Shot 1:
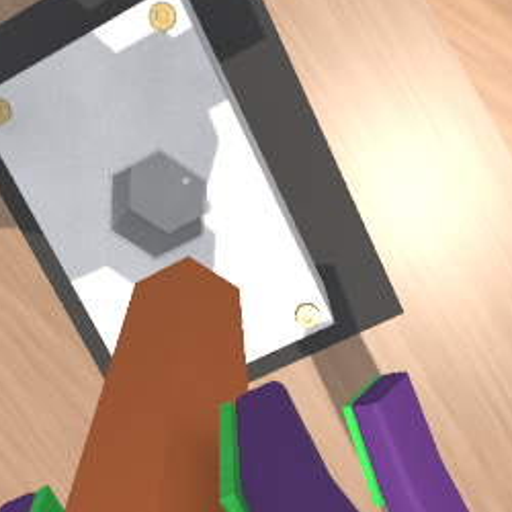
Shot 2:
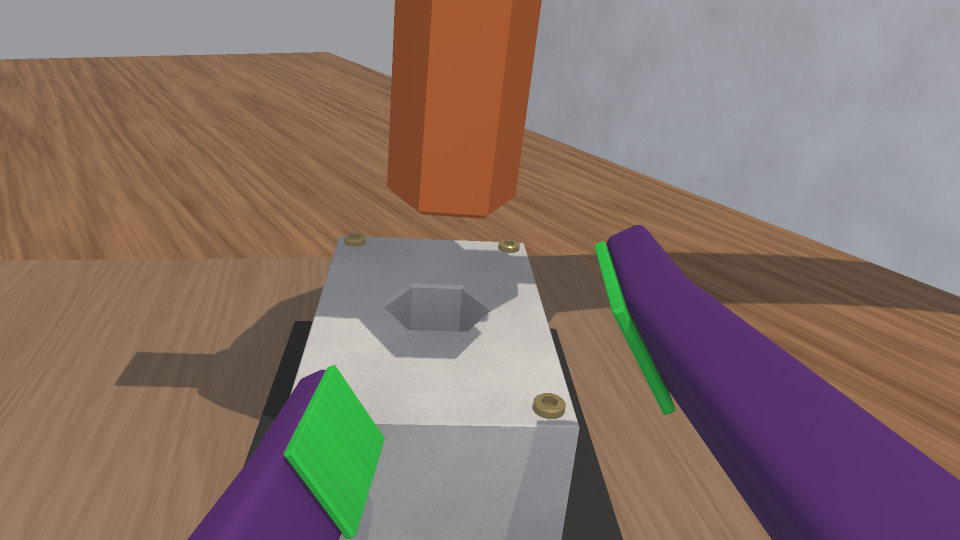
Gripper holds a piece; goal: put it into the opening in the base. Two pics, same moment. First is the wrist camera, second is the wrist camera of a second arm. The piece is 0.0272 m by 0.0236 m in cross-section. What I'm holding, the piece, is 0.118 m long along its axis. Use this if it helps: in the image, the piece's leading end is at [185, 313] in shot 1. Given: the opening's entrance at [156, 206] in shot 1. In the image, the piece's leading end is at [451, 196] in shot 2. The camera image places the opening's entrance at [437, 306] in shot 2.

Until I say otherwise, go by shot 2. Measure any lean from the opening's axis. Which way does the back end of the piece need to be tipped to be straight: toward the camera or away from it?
The back end needs to be tipped away from the camera.

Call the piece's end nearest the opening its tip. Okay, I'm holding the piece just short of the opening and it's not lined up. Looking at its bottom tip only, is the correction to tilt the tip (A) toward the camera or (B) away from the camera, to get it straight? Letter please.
A

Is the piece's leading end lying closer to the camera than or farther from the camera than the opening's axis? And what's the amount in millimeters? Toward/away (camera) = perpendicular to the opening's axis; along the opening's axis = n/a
21.2 mm closer

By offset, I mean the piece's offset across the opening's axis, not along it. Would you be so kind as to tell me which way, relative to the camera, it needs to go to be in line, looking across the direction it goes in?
Away from the camera

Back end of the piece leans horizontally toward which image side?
Right

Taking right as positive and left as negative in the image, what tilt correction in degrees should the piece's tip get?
2°
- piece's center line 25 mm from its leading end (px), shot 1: [182, 349]
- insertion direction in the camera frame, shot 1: [0.10, -0.35, 0.93]
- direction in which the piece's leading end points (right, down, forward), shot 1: [0.06, -0.38, 0.92]
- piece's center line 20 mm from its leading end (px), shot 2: [459, 103]
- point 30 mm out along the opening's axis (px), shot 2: [443, 197]
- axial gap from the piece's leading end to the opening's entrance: 37.8 mm
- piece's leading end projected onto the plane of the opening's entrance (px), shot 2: [442, 348]
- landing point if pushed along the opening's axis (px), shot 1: [196, 275]

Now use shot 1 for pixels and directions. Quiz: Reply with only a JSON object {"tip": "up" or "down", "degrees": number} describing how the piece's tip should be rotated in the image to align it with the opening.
{"tip": "down", "degrees": 2}

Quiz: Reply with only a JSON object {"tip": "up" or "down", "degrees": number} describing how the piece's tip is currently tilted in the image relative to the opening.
{"tip": "up", "degrees": 2}
